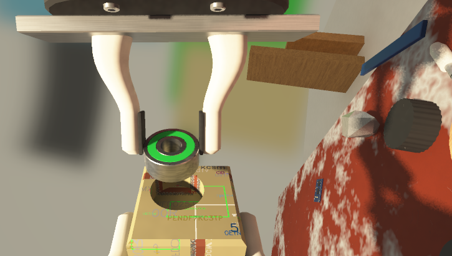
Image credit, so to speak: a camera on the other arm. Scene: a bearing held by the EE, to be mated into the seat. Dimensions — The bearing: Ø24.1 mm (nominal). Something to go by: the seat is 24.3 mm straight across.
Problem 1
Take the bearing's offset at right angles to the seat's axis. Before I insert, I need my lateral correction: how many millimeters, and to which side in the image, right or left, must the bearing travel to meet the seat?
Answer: 2 mm, right

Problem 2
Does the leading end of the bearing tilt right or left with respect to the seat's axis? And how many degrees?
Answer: 1° right

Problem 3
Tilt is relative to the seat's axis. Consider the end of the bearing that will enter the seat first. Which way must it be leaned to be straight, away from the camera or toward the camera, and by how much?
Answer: Toward the camera, 6°

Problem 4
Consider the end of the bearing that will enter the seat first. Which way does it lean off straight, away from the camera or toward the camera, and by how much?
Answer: Away from the camera, 6°

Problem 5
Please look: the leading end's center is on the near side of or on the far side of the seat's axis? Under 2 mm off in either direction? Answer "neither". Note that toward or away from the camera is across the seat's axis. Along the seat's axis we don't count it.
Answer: far side

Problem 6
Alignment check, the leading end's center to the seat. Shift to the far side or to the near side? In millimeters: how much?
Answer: 6 mm to the near side
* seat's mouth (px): (177, 189)
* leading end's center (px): (172, 161)
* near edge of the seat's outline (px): (178, 210)
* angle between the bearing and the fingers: 28°
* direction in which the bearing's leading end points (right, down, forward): [0.00, 0.79, 0.62]
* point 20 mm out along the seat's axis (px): (176, 153)
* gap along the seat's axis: 11 mm
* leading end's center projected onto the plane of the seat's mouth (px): (173, 179)
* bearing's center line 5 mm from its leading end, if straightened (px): (171, 152)
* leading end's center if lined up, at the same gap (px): (176, 170)
